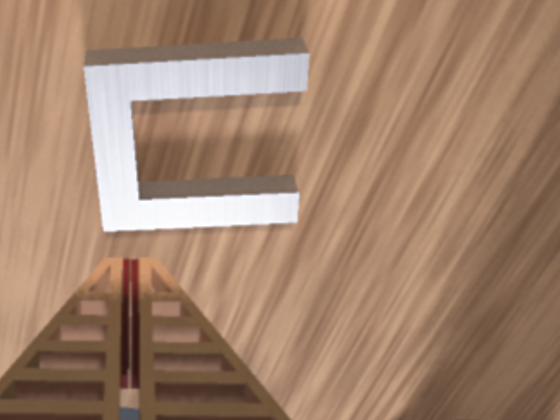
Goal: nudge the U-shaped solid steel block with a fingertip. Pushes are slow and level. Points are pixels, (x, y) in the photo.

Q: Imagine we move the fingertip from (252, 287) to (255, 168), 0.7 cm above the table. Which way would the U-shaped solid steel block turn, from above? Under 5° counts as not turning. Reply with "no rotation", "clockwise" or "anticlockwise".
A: anticlockwise
